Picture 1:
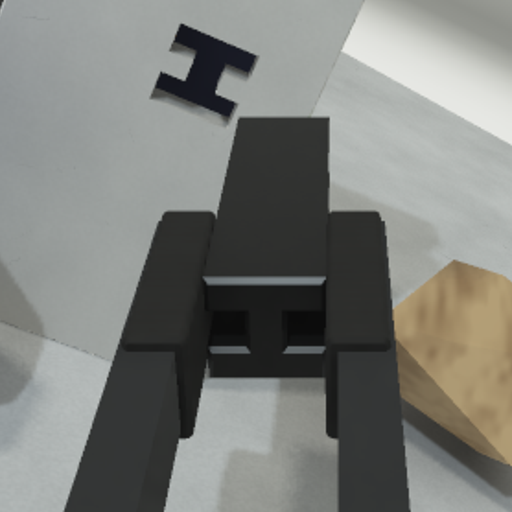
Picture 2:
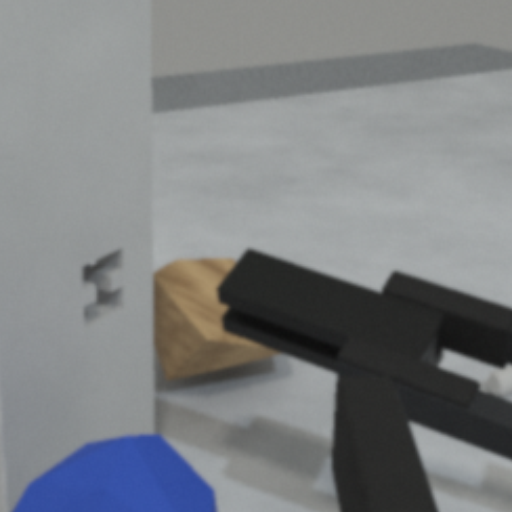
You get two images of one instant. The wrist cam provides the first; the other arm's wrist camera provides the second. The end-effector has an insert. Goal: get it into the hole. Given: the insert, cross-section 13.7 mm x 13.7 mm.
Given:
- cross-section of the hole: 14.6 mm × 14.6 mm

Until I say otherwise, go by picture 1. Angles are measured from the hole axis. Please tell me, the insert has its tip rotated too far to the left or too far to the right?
Too far to the right.

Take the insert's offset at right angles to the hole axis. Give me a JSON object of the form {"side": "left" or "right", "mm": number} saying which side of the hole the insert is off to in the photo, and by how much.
{"side": "right", "mm": 14.7}

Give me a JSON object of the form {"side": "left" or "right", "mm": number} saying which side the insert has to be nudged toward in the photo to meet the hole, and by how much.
{"side": "left", "mm": 14.7}

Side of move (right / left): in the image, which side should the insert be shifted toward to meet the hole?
Left

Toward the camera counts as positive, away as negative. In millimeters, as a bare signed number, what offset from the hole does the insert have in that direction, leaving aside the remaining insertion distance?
-4.1

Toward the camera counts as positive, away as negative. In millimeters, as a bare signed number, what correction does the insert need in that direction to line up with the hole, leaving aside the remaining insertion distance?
4.1

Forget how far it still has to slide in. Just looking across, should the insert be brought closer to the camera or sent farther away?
closer

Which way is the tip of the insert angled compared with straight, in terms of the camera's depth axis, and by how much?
Toward the camera, 6°

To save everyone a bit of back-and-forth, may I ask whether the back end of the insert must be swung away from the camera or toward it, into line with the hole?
Toward

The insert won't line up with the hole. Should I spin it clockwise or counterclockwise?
Spin it 25° clockwise.

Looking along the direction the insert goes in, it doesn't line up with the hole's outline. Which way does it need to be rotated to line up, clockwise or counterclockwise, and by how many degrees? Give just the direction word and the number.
clockwise 25

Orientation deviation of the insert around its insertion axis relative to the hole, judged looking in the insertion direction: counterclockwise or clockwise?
counterclockwise
